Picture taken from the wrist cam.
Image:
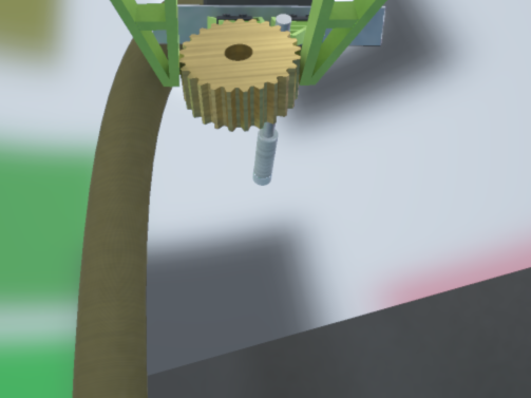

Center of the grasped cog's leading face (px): (240, 91)
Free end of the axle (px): (283, 19)
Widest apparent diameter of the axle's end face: 16 px
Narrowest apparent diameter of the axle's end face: 10 px
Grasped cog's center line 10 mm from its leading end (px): (238, 52)
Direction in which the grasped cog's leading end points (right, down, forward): [0.10, 0.69, 0.72]
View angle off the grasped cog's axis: 50°
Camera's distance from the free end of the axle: 17.6 cm
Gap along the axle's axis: 33 mm
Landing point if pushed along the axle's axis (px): (235, 178)

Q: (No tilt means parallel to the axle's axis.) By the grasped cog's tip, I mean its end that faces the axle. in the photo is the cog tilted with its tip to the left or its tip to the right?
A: right

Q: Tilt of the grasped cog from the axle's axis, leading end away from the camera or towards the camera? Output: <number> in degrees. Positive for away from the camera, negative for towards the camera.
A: -6

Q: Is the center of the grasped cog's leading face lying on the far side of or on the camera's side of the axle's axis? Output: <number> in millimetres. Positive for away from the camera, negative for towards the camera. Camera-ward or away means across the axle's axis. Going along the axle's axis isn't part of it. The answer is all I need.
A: -67

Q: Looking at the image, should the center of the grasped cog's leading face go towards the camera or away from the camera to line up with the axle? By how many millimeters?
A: 67 mm away

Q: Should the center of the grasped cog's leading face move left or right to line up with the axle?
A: Right

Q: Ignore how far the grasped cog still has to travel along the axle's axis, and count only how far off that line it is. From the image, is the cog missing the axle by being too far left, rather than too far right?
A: Yes
